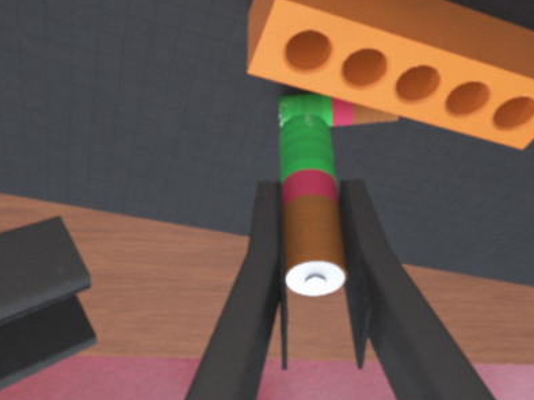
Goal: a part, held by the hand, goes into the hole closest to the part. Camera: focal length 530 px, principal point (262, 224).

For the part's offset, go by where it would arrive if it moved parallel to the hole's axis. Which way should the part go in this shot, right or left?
It should go right.
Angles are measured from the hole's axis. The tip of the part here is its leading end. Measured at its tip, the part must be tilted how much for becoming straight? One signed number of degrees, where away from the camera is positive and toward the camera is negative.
-3°
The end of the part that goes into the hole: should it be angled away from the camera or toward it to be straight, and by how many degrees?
Toward the camera, 3°
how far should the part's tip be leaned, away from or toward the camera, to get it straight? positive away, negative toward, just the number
-3°
